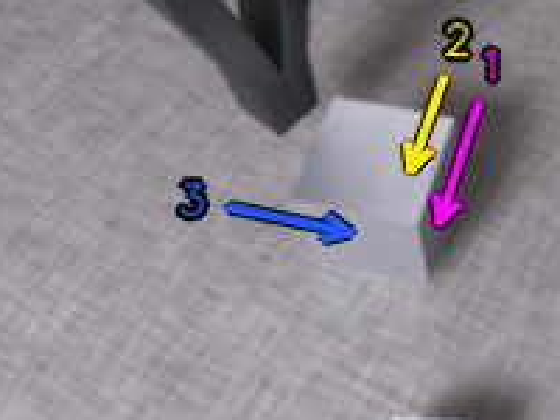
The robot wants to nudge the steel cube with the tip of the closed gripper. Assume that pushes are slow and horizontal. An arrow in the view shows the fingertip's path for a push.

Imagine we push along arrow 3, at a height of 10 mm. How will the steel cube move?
It slides, and turns counterclockwise by about 20° (seen from above).

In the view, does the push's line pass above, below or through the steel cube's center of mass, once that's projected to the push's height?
Below it

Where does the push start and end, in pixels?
From [230, 207] to [349, 232]
